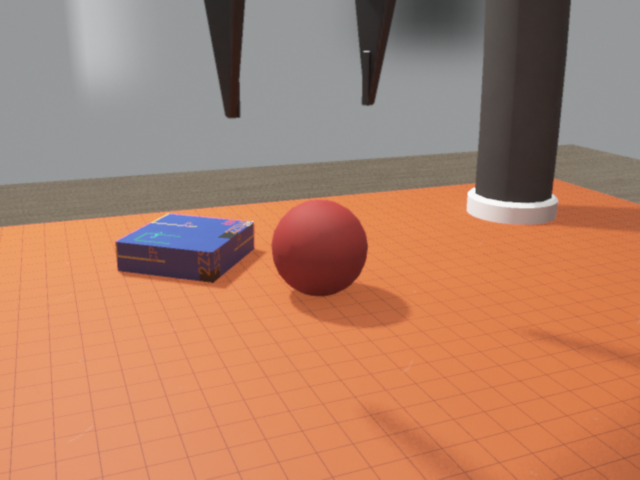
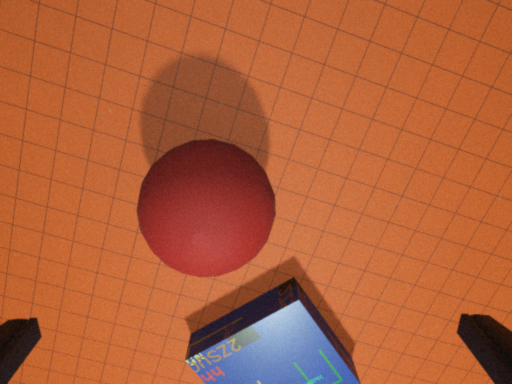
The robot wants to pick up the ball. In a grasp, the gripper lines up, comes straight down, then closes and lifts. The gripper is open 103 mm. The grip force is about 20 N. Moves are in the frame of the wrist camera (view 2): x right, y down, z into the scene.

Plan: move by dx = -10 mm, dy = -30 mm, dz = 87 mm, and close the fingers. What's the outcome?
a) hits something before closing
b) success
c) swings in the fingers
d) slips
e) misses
b

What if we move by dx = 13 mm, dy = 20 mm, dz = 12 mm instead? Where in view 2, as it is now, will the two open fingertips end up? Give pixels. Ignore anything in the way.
(114, 383) and (481, 379)

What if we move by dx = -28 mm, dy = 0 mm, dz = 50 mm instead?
(43, 278) and (314, 276)

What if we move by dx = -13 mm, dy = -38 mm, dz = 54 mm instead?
(88, 178) and (351, 177)

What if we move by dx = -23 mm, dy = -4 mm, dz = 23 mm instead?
(10, 285) and (343, 282)
